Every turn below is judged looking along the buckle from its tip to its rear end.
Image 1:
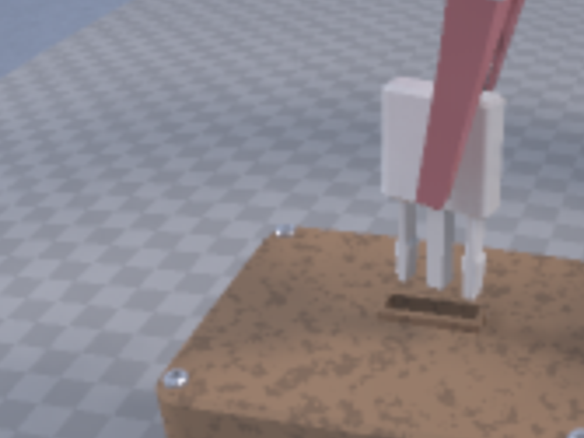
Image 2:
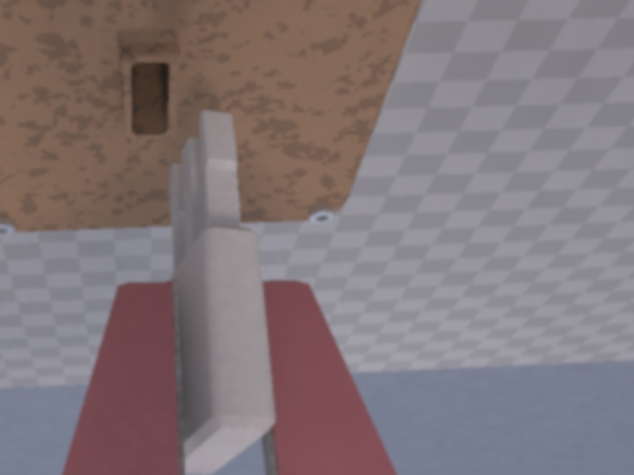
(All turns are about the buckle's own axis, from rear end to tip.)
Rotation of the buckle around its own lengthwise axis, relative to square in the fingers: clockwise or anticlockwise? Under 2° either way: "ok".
anticlockwise

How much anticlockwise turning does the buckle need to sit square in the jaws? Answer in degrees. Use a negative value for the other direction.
-14.5
